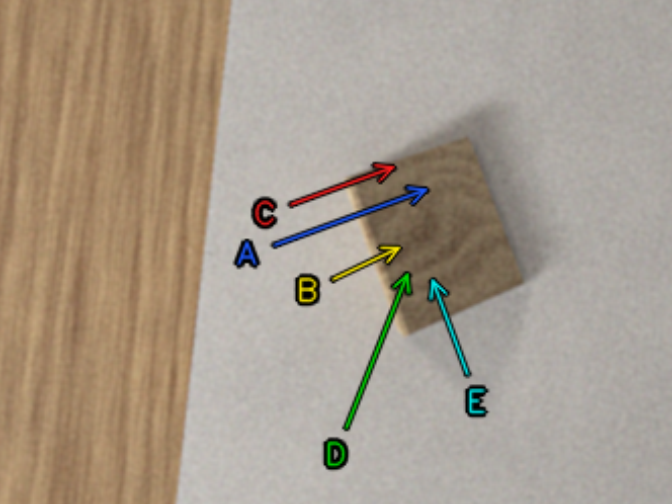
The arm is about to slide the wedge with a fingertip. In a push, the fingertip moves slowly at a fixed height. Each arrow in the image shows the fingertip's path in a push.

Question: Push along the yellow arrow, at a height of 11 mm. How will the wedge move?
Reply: It slides along with almost no turn.
